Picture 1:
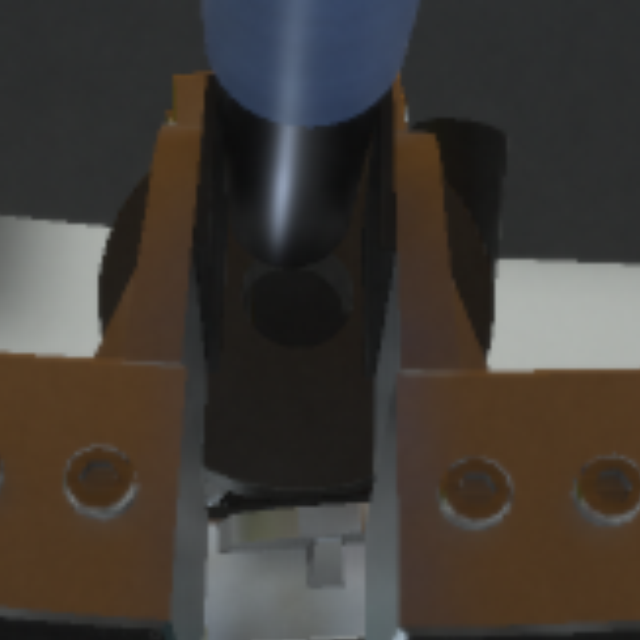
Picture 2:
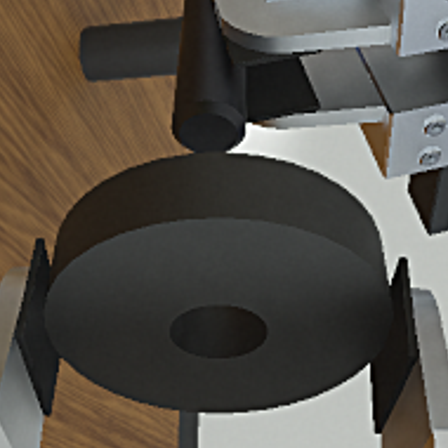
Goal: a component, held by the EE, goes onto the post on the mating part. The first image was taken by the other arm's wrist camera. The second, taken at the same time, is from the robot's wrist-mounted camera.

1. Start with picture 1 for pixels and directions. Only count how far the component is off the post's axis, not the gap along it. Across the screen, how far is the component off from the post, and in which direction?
2.0 mm to the right
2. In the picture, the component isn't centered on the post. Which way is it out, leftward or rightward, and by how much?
Rightward, 2.0 mm
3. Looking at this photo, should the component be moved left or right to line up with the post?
It should be moved left.
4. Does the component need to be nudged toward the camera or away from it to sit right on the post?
Away from it
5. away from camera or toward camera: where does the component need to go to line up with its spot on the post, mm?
away from camera, 2.0 mm
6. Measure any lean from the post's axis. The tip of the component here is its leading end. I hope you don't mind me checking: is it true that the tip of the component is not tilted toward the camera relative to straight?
Yes
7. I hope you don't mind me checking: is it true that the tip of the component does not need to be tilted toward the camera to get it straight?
No
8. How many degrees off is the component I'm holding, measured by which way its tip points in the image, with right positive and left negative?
2°
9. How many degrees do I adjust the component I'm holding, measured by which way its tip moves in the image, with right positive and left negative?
-2°
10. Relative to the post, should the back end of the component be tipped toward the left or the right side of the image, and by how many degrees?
Toward the right side, 2 degrees
